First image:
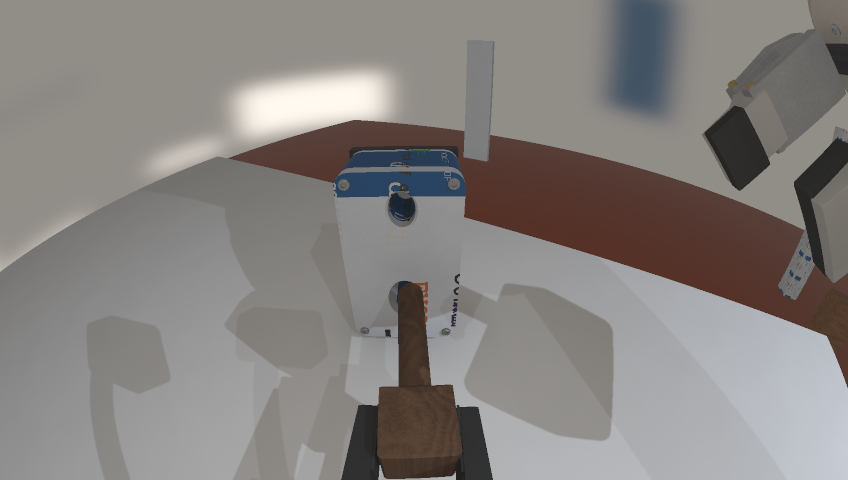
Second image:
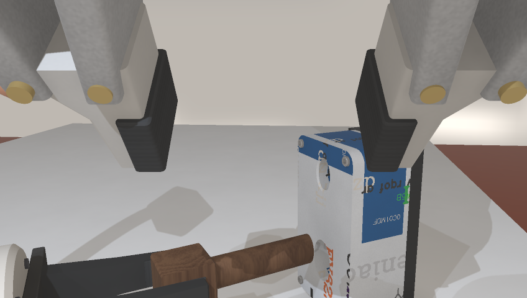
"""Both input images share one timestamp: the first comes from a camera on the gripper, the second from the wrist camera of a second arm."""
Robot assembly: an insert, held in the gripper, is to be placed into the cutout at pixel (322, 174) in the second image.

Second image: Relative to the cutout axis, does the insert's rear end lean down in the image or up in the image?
down
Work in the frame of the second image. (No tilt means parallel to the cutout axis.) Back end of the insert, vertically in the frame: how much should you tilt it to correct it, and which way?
2°, up
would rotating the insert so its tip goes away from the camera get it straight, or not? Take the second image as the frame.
no
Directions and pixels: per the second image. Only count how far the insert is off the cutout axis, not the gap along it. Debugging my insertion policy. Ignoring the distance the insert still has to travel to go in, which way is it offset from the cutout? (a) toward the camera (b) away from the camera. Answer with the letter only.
b
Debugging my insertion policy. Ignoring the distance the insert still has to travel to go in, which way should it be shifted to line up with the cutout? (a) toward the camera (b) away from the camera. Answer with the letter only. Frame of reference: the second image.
a
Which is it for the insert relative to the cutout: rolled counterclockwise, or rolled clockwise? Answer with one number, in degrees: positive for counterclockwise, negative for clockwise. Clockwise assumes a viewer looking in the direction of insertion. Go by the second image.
-1
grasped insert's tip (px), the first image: (410,296)
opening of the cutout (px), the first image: (401,210)
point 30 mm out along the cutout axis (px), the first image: (396,244)
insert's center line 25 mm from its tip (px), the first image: (412,333)
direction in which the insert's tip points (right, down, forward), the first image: [-0.06, -0.52, 0.85]
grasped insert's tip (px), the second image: (307,248)
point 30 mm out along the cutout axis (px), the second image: (275,181)
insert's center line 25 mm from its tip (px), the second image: (269,258)
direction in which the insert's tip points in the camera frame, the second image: [0.89, -0.12, 0.44]
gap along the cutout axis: 0.0117 m
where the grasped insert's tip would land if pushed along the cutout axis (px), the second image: (325,244)
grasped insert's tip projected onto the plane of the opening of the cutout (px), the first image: (411,282)
